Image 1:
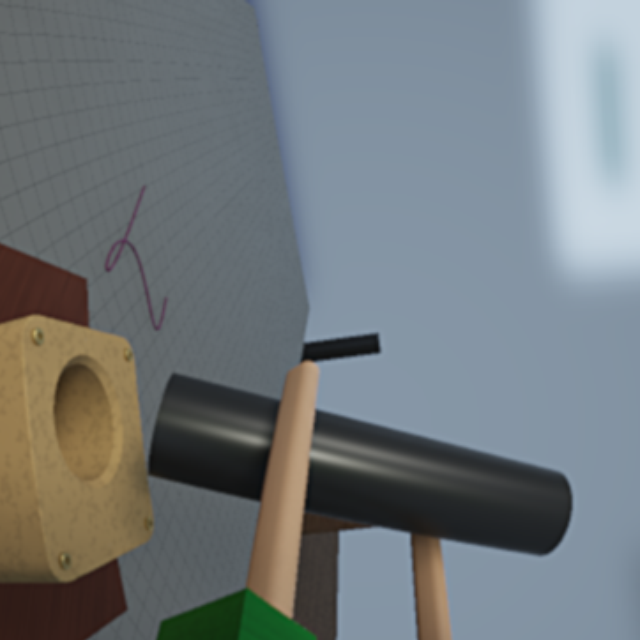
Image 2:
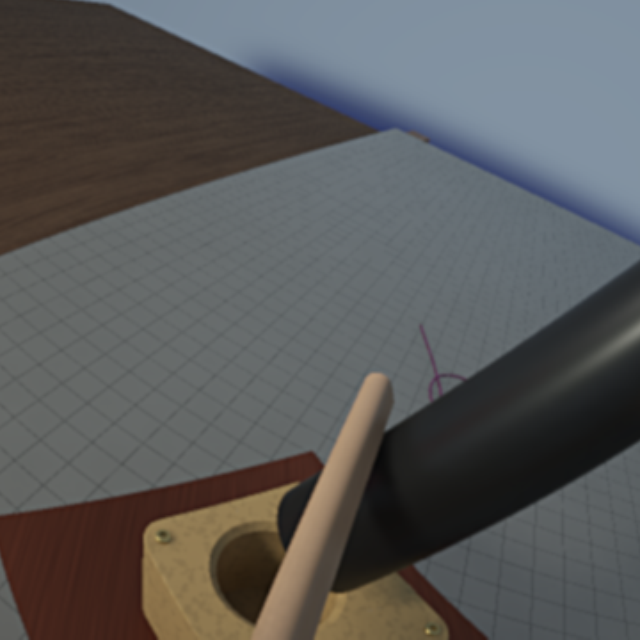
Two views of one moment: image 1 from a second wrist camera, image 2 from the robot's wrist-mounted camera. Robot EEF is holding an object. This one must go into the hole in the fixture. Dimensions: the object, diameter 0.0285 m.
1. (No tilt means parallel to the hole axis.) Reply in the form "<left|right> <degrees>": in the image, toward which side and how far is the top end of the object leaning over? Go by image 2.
right 28
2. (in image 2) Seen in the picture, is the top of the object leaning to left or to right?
right
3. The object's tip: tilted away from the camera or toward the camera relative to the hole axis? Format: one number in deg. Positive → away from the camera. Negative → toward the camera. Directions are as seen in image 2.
-1
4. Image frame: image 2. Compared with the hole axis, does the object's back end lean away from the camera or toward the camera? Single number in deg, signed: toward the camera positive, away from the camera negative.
-1
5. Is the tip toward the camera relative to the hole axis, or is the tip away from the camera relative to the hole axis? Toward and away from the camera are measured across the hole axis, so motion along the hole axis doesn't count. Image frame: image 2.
away
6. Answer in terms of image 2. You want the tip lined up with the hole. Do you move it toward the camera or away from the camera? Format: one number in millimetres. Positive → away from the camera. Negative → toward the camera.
-4
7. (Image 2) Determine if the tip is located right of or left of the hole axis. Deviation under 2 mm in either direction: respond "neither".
right
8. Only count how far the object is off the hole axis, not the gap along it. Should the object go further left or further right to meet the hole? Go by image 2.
left
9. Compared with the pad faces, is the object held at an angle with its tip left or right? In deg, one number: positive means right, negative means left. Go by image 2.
-54
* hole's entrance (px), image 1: (91, 421)
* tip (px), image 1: (161, 424)
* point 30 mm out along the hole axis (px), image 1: (192, 406)
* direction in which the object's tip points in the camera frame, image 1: [-0.94, -0.24, -0.25]
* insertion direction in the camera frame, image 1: [-0.99, 0.12, 0.06]
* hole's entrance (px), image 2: (278, 575)
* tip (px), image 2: (324, 538)
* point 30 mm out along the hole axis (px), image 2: (303, 506)
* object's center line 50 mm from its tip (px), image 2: (491, 447)
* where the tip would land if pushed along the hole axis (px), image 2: (308, 575)
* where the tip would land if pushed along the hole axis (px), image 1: (106, 431)
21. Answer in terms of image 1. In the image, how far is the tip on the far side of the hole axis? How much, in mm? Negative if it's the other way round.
7
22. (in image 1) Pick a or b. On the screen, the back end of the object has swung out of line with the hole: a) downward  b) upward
a
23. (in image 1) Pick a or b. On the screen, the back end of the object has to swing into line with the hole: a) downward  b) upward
b
